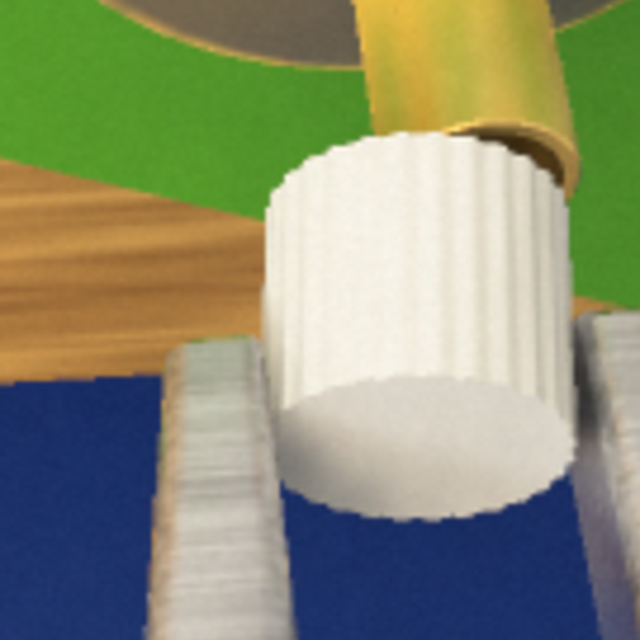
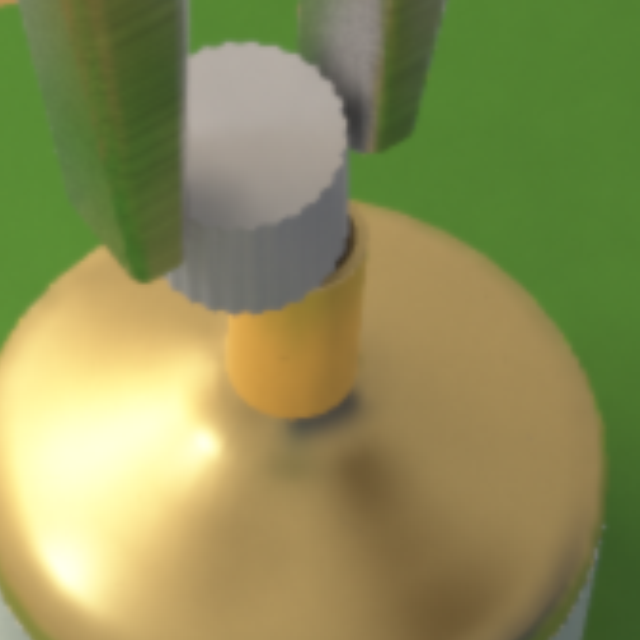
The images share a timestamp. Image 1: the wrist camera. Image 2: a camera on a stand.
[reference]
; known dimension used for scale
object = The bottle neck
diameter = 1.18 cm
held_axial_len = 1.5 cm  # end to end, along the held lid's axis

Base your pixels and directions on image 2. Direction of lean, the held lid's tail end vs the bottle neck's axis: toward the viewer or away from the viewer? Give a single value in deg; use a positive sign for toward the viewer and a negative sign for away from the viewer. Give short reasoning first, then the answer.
If it were straight, the held lid would be seen about 35° from end-on
It's seen about 28° from end-on
Its tail end leans 35 - 28 = 7° toward the viewer, so its leading end points away from the viewer
So: 7
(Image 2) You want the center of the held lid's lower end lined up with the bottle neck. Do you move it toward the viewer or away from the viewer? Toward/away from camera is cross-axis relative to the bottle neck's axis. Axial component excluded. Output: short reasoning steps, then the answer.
Image 2: leading end at (246, 223), bottle neck at (299, 234)
Image 1: leading end at (416, 219), bottle neck at (483, 186)
Let g be the gap along the axis, d the offset away from image 2's camera, and s the offset to the right in image 2
s ≈ -4.6 mm
In image 2 it looks 0.7 mm out along the axis: 0.58 g + 0.82 d + 0.01 s = 0.7
In image 1 it looks 1.2 mm out along the axis: 0.8 g - 0.4 d + 0.45 s = 1.2
Solving: g = 3.4 mm, d = -1.5 mm
So: away
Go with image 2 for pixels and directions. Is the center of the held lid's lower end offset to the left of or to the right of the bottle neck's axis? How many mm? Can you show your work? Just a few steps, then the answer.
Leading end at (246, 223), bottle neck at (299, 234)
Gap along the axis ≈ 3.3 mm
Pushed straight on, it lands at (245, 246)
Its miss has a component of 53.6 px to the left
Scale that way ≈ 11.71 px/mm
Offset = 53.6 / 11.71 = 4.6 mm
So: 4.6 mm left
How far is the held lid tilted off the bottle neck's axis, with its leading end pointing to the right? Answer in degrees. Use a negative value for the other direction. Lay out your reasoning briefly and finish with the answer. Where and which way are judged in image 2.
Leading end at (246, 223)
10 mm back along its center line: (242, 166)
If it were straight, that would be at (248, 152)
The difference has a component of 5.8 px to the left
At about 12.16 px/mm, that's 5.8 / 12.16 = 0.5 mm
Its tail end leans asin(0.5 / 10) = 3° that way, so its leading end points to the right
So: 3
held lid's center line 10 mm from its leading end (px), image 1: (417, 368)
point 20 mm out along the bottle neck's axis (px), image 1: (533, 471)
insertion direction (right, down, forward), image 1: [-0.11, -0.86, 0.50]
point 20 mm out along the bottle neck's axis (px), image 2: (307, 91)
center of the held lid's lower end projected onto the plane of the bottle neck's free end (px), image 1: (409, 173)
